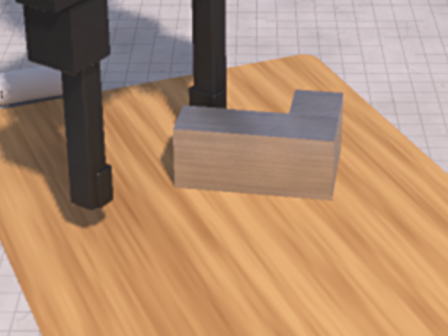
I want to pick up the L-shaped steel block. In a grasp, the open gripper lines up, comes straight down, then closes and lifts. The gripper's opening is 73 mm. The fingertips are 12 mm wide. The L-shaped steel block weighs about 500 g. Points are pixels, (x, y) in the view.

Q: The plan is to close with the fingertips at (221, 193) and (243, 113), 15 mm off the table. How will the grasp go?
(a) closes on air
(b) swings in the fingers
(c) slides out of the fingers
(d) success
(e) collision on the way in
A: d
